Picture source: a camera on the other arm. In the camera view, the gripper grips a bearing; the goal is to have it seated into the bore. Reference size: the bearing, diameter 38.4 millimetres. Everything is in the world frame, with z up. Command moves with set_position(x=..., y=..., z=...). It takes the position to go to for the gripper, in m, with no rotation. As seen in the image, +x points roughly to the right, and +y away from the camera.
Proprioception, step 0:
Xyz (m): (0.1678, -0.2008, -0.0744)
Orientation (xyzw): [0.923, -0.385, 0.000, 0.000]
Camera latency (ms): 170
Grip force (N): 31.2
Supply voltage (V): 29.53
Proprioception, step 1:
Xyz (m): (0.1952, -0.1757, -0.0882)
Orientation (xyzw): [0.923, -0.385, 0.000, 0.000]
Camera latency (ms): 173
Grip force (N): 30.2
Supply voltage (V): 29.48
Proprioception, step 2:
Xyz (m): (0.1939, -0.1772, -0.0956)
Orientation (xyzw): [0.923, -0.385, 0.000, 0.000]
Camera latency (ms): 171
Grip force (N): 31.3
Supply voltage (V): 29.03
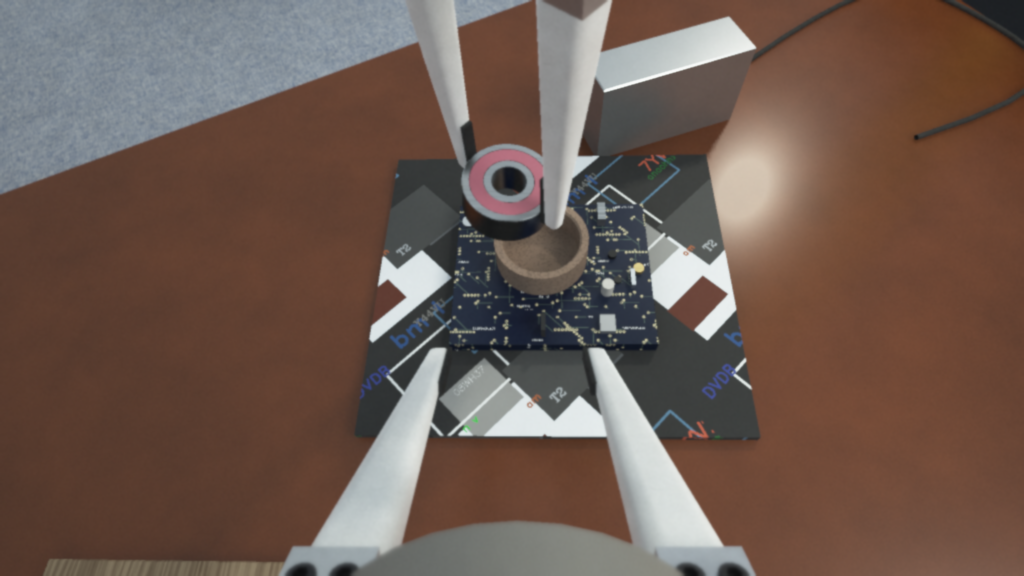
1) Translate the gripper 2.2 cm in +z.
set_position(x=0.1939, y=-0.1772, z=-0.0736)
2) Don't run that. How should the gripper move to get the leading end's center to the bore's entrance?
set_position(x=0.2088, y=-0.1693, z=-0.1356)
